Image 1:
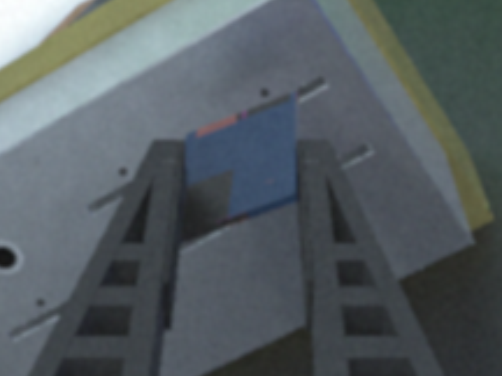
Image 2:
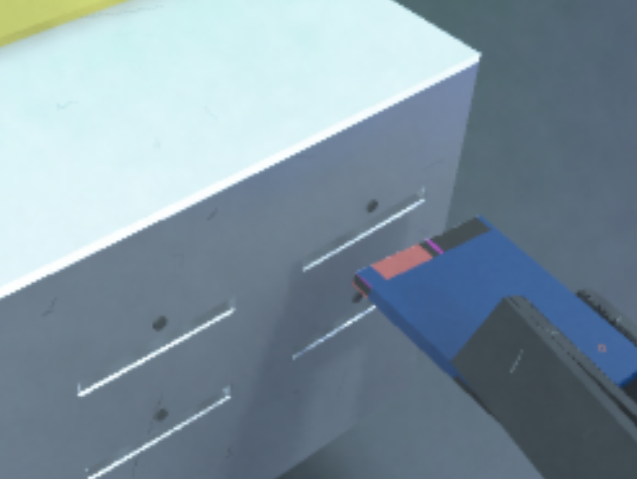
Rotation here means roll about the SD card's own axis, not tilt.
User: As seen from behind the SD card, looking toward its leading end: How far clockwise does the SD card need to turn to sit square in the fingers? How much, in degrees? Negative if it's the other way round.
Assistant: 26

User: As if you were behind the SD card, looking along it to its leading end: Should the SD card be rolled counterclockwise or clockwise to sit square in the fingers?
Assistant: clockwise
